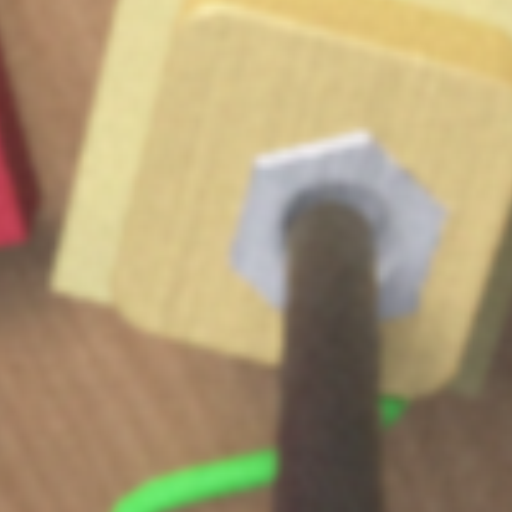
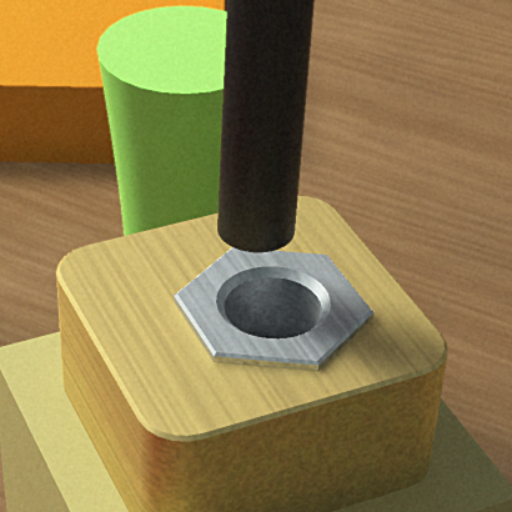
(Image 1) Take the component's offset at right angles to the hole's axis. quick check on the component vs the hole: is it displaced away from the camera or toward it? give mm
toward the camera, 4 mm
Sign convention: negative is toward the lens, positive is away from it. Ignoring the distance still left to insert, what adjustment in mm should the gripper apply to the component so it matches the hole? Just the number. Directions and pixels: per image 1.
4
